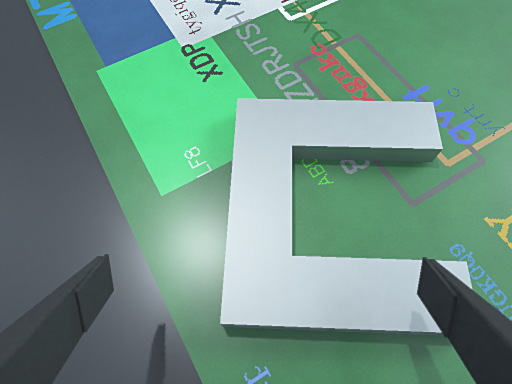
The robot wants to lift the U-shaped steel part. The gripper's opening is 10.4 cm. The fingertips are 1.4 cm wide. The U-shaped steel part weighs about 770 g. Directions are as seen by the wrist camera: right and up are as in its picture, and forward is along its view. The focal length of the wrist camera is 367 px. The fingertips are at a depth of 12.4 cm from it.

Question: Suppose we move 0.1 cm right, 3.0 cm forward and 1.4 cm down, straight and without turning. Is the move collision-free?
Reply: No.

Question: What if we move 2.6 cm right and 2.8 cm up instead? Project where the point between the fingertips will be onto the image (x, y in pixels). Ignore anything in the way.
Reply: (340, 189)

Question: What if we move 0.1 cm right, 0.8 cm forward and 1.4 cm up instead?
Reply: (266, 230)

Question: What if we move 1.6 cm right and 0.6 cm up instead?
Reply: (310, 256)

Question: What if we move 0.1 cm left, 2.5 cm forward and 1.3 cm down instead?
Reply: (261, 292)
